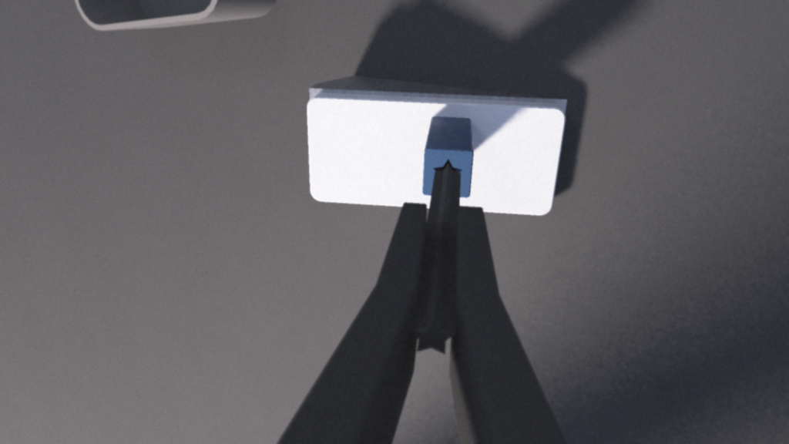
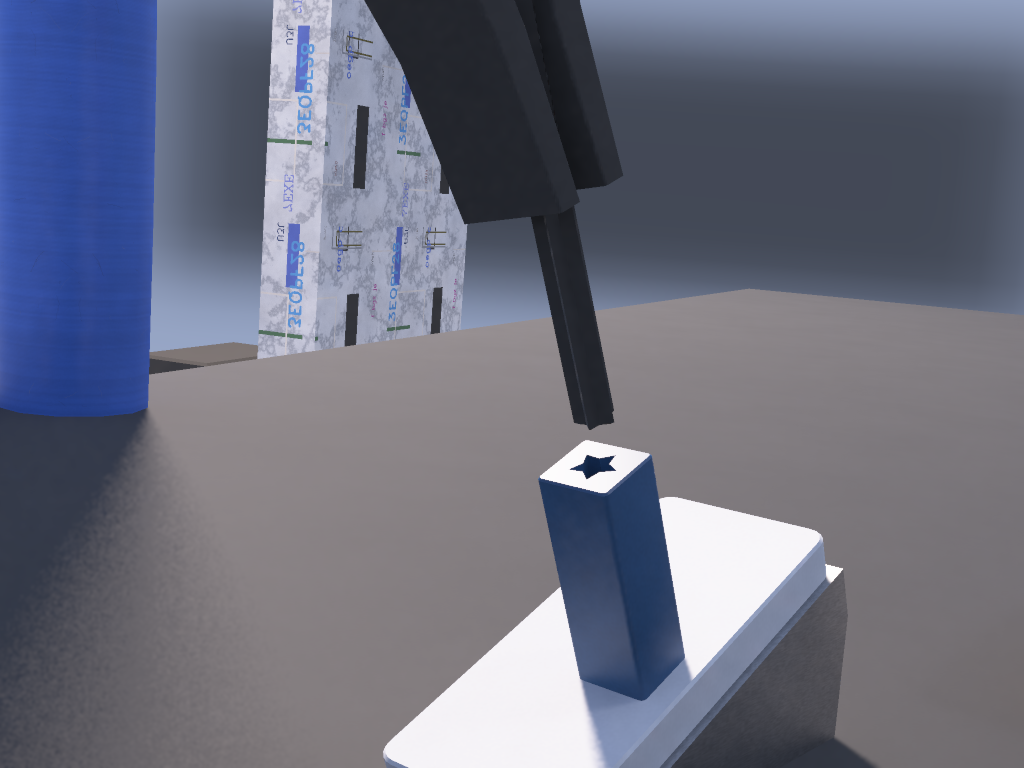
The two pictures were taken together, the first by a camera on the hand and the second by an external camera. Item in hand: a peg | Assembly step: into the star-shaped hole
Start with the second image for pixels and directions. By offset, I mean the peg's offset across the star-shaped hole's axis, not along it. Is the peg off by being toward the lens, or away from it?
Toward the lens, 1.6 mm.
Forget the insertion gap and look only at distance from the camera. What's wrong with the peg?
Too close to the camera.
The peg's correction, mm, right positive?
-1.7 mm
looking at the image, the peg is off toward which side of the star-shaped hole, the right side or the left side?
the right side
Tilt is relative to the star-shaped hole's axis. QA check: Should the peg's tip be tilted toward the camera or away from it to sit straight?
The tip should be tilted 1.7° away from the camera.
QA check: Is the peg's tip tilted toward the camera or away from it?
The tip is tilted 1.7° toward the camera.
